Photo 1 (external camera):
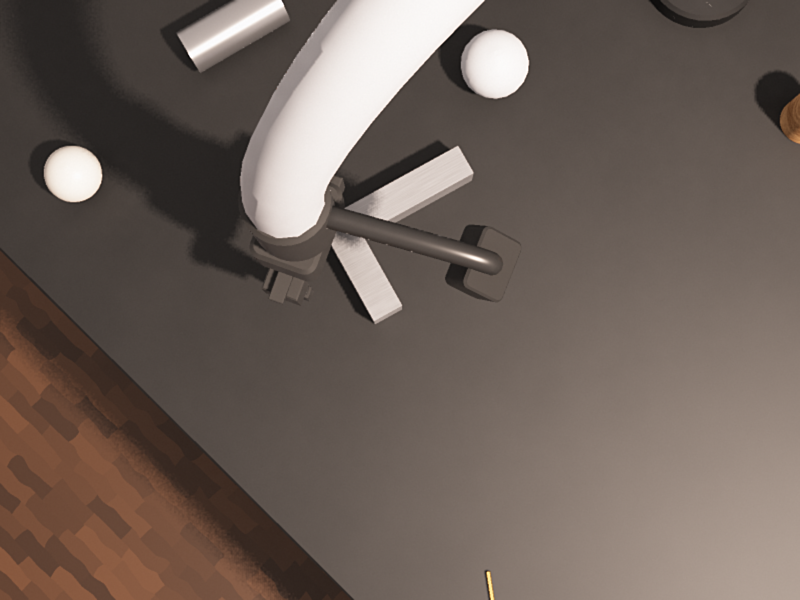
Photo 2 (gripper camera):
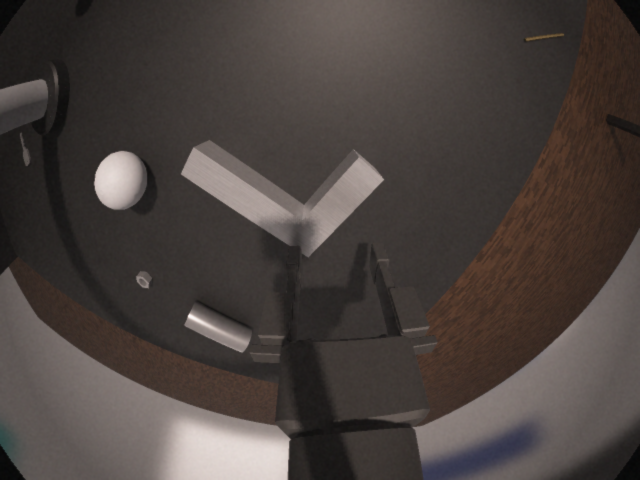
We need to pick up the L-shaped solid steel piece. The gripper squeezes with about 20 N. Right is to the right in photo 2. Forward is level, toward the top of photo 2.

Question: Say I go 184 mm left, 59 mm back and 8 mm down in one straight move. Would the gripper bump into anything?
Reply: No
